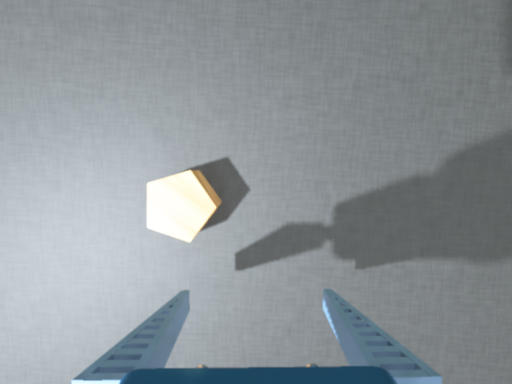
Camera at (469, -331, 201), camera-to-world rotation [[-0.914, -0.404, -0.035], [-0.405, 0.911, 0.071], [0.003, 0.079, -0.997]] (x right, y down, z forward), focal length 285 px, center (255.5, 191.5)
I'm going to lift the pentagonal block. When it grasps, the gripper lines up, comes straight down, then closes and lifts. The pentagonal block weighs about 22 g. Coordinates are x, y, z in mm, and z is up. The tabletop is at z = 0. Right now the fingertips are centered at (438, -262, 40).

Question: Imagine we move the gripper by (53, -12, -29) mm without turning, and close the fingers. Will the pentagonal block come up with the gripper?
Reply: No

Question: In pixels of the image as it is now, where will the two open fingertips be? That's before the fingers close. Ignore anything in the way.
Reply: (134, 234) and (249, 233)

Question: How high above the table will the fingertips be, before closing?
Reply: 11 mm

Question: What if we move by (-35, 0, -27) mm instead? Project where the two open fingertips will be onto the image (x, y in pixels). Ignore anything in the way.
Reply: (245, 302) and (359, 300)

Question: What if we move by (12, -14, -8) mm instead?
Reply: (182, 266) and (311, 265)

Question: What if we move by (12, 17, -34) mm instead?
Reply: (174, 293) and (285, 291)

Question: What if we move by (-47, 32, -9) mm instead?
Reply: (241, 367) and (365, 366)

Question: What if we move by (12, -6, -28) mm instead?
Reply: (186, 266) and (300, 265)
